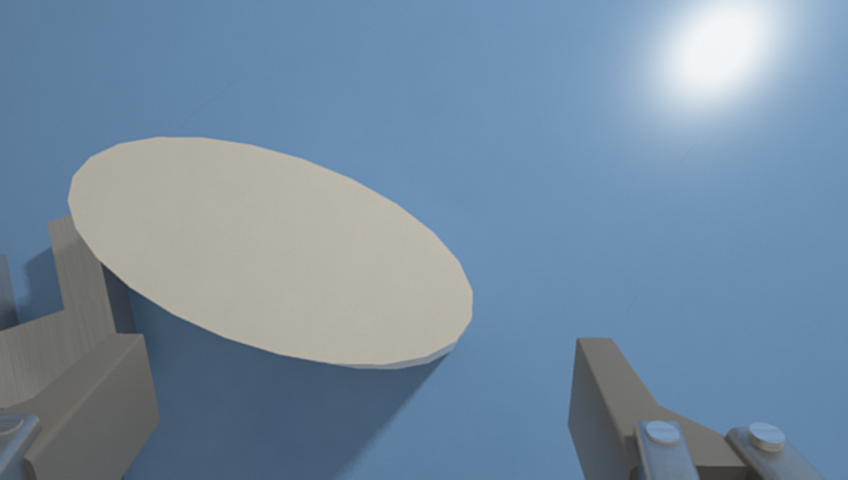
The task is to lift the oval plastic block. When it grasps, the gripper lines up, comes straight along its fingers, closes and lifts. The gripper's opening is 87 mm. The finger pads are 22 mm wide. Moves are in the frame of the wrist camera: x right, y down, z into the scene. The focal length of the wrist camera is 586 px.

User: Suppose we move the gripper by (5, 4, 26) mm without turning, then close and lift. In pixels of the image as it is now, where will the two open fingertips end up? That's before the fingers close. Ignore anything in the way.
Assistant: (218, 371) and (564, 375)

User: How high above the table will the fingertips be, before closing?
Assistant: 39 mm

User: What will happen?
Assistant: A finger catches its edge, and pushes it aside.
